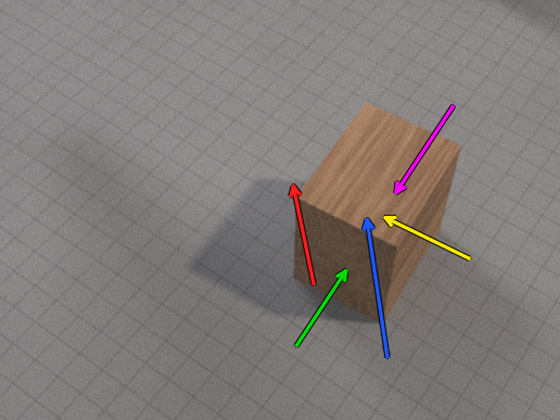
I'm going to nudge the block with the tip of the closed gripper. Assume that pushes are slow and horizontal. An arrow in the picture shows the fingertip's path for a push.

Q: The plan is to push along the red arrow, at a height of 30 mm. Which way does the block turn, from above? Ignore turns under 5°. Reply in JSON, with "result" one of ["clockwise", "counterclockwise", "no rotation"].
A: {"result": "clockwise"}
